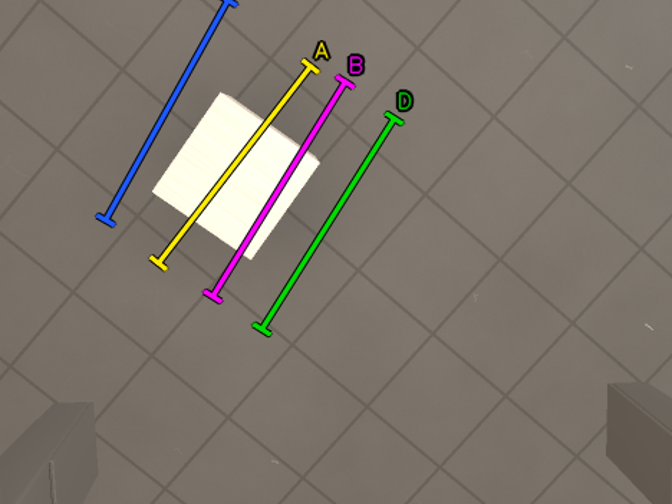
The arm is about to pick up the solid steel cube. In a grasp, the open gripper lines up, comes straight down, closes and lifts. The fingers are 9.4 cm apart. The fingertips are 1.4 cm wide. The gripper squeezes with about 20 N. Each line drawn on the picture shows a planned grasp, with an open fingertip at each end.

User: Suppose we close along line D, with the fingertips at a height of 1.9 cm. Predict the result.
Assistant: The fingers miss it, and close on air.
